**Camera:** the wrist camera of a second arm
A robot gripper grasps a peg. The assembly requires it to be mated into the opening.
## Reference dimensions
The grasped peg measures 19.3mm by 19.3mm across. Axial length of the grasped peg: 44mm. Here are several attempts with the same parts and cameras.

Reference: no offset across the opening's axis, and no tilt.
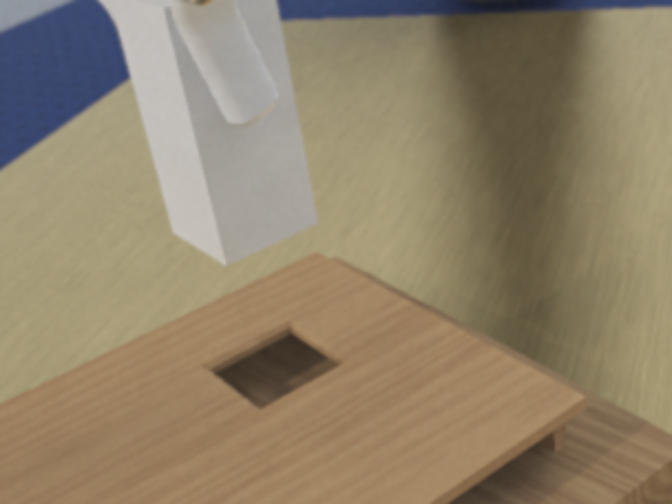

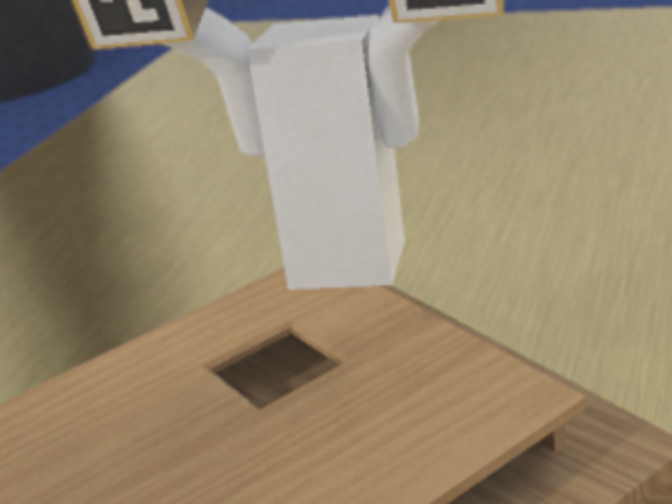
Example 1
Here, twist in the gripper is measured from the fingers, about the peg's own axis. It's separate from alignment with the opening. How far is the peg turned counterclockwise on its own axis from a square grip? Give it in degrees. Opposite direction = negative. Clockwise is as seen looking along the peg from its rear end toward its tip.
-1

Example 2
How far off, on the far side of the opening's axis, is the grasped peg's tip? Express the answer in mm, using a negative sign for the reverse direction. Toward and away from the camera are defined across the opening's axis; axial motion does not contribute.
+1.4

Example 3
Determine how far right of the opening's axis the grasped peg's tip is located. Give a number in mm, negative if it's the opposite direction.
+17.5
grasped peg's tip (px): (348, 264)
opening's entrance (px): (275, 362)
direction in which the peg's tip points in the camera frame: [0.10, 0.90, 0.42]

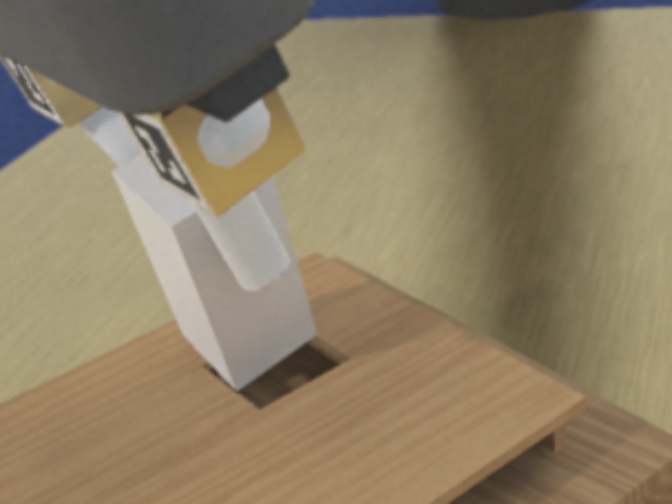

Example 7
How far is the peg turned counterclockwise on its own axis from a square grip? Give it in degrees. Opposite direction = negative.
-1

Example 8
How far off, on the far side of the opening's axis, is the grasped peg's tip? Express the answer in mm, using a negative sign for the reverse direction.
+5.4

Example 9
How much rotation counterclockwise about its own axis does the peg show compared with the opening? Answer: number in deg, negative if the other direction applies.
-1

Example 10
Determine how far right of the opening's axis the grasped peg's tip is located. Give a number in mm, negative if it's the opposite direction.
-3.7
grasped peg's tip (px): (249, 334)
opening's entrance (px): (275, 362)
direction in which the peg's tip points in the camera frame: [0.11, 0.67, 0.74]

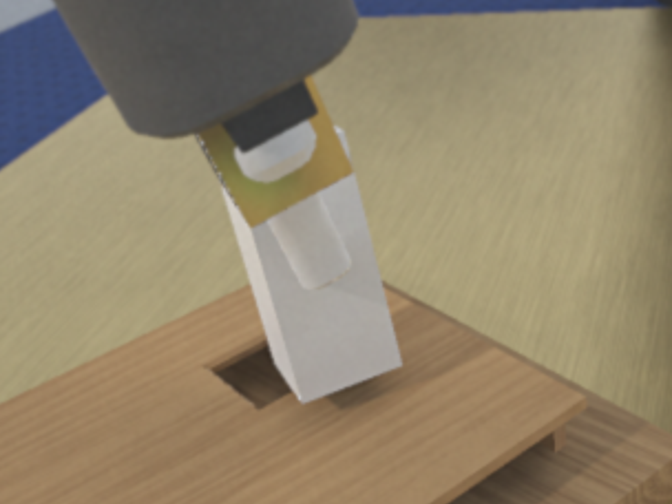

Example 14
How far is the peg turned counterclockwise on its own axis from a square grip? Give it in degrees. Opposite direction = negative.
0

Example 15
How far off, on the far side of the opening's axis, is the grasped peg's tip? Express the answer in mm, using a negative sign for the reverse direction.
-11.0

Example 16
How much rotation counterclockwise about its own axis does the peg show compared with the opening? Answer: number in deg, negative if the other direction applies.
-16

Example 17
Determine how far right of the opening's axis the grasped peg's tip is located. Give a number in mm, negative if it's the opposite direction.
+11.3
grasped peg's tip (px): (336, 364)
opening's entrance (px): (275, 362)
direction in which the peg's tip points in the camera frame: [0.21, 0.90, 0.38]

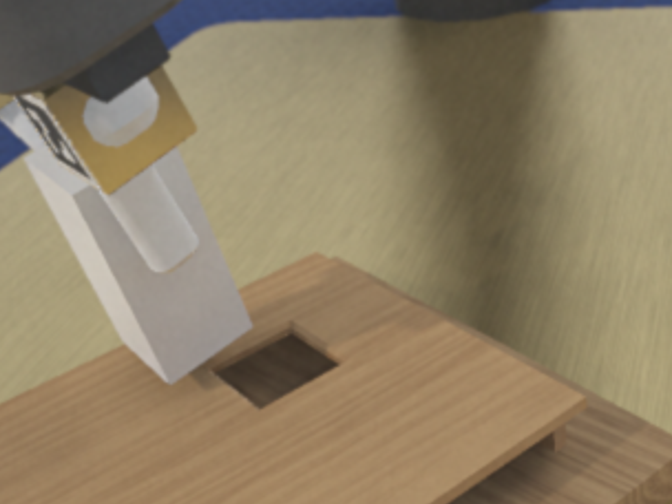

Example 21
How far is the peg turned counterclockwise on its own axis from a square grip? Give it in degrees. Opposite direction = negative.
0

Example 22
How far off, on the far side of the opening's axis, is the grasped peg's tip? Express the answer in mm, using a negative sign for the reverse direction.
+7.2

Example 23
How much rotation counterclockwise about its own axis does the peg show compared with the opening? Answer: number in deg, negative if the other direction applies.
0

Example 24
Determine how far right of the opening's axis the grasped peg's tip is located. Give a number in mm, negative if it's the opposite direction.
-15.2
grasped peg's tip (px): (187, 334)
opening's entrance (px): (275, 362)
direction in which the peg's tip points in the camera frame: [0.20, 0.75, 0.63]

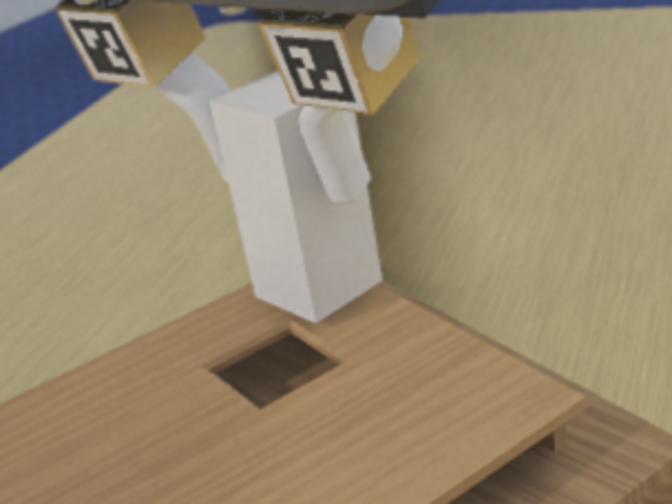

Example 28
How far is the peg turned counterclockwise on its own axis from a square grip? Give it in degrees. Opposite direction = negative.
-10

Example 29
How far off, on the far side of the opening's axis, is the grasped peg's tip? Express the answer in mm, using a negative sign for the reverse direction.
+20.6

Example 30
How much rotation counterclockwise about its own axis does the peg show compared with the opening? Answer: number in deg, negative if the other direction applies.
+8

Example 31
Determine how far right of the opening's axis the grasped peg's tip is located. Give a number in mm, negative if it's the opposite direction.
+11.7
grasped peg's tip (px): (318, 288)
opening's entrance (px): (275, 362)
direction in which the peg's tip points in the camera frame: [0.13, 0.86, 0.50]
